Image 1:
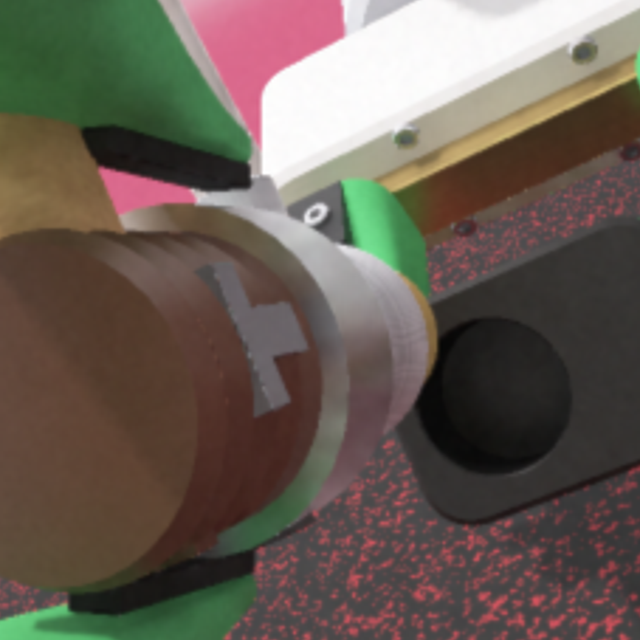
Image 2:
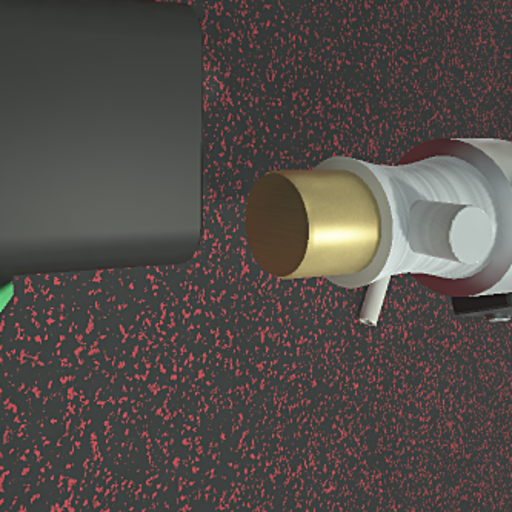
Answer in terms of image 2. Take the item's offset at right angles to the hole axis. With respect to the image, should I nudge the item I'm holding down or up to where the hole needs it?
up
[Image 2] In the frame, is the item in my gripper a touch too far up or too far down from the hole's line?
down
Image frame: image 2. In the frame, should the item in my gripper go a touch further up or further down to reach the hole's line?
up
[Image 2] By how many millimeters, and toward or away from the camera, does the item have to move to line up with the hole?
11.8 mm away from the camera.
